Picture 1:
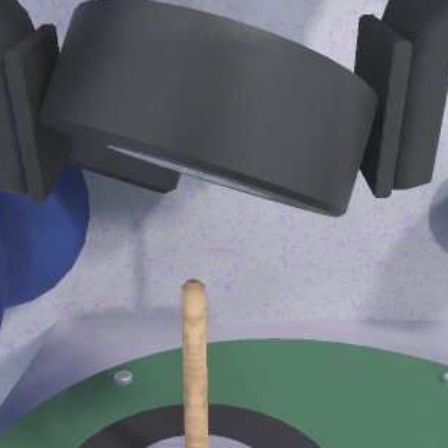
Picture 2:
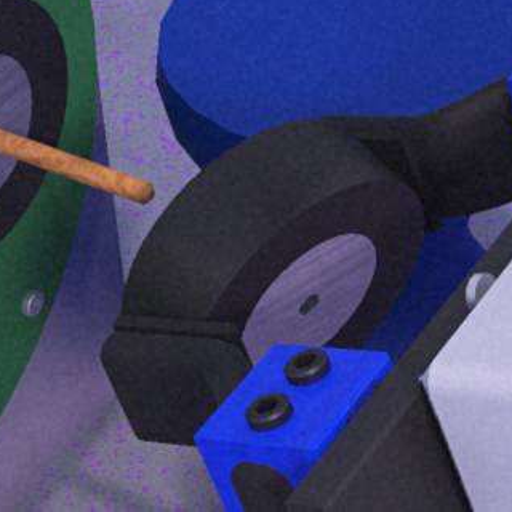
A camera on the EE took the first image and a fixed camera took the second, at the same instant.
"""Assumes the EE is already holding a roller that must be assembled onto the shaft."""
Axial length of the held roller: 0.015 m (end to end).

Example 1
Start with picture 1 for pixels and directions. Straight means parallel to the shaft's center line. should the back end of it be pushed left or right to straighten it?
left
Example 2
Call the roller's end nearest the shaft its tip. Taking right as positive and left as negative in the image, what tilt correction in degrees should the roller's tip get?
19°
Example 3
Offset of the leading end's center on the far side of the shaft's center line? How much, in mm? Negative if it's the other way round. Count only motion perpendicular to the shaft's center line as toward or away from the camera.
2.3
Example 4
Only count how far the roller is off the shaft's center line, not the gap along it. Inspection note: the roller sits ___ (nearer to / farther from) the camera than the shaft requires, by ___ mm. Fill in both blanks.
Farther from, 2.3 mm
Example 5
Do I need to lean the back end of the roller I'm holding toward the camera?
Yes.
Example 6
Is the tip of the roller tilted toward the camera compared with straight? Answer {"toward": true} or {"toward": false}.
{"toward": true}
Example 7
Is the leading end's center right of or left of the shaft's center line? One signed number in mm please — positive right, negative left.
-0.1
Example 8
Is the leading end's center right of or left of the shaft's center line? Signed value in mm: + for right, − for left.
-0.1
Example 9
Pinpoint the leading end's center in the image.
(189, 172)
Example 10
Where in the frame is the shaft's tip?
(193, 281)
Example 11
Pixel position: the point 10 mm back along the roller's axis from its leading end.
(212, 100)
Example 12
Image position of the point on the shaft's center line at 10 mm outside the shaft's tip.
(191, 206)
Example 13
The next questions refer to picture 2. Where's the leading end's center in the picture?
(240, 238)
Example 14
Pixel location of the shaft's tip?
(151, 195)
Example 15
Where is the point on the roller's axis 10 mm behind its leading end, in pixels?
(287, 283)
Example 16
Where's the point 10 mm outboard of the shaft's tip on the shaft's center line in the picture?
(212, 217)
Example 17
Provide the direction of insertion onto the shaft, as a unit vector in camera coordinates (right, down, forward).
[-0.89, -0.28, 0.37]
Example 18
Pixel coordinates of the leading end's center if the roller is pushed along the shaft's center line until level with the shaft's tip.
(153, 206)
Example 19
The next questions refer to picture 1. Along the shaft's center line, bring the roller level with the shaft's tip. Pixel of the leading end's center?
(192, 275)
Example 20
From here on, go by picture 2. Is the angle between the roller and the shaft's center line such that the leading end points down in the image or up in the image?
Up
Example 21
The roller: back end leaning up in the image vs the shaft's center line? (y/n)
No
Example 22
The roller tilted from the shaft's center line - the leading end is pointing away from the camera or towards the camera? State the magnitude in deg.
Away, 5°
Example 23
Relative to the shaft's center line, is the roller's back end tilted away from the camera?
No
